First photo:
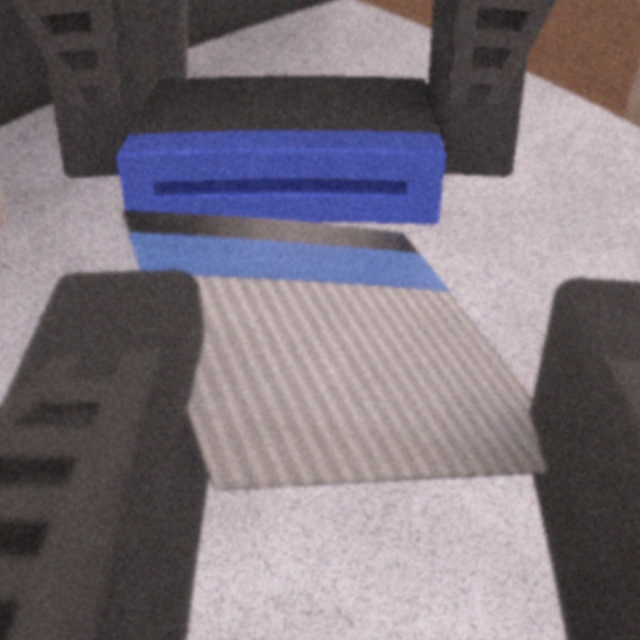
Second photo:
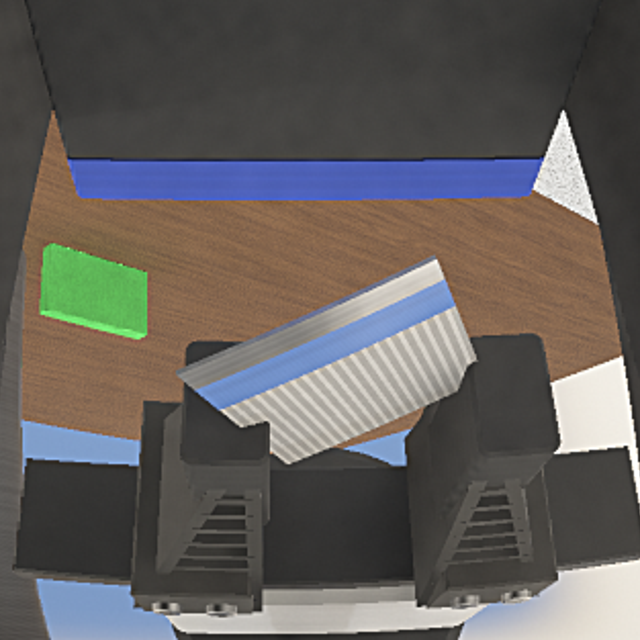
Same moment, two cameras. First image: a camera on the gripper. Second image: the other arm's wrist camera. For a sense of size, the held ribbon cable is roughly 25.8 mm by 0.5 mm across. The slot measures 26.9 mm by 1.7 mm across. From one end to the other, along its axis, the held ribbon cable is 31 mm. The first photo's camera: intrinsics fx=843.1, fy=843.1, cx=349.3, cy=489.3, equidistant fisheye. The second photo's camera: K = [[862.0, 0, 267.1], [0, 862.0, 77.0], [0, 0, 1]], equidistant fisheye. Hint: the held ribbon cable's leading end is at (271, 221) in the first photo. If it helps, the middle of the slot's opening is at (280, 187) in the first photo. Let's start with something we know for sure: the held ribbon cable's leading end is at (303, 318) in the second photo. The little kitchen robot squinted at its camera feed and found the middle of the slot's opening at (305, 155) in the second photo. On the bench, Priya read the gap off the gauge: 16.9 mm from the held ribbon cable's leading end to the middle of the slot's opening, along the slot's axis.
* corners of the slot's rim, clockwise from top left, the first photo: (153, 183), (408, 182), (407, 196), (154, 197)
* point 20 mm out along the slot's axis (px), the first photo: (266, 291)
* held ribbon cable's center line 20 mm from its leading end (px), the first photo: (355, 362)
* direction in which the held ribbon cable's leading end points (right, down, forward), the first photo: [-0.35, -0.71, 0.61]
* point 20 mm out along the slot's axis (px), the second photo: (298, 284)
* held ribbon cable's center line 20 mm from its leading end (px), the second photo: (361, 392)
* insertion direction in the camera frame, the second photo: [0.00, -0.69, -0.73]
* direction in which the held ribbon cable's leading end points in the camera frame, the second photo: [-0.34, -0.63, -0.70]
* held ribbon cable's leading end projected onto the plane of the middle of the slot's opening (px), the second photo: (311, 211)
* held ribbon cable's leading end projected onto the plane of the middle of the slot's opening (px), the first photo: (282, 142)

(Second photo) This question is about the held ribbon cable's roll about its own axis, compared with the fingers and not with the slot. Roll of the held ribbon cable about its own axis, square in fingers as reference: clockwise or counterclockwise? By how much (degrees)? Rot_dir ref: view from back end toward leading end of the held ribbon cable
17° clockwise

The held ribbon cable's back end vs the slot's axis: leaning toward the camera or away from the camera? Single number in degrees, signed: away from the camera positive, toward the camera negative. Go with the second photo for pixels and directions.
+3

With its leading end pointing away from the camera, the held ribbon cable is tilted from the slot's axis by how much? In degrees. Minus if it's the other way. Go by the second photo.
-3

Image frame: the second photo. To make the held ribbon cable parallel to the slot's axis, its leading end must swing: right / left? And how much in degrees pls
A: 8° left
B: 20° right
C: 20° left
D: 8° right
B

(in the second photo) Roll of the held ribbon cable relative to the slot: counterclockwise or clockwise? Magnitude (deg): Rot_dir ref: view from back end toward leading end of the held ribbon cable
16° clockwise

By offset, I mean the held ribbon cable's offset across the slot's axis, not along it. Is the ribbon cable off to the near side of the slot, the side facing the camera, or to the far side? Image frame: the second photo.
near

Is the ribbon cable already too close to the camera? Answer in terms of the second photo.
Yes

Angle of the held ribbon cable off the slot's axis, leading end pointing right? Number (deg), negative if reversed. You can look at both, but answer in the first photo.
-20

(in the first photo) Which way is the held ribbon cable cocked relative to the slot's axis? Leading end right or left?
left
